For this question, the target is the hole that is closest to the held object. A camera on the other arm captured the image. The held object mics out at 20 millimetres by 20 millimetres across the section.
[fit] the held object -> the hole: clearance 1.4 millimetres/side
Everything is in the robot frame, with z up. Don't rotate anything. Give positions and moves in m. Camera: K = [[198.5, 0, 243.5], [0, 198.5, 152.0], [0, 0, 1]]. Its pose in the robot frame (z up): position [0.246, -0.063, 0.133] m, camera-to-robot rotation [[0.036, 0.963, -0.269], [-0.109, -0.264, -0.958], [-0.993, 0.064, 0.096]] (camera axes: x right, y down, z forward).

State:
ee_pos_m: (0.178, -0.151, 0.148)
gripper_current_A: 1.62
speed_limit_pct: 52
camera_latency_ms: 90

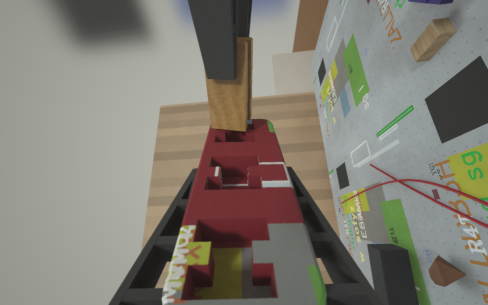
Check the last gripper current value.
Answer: 1.62 A
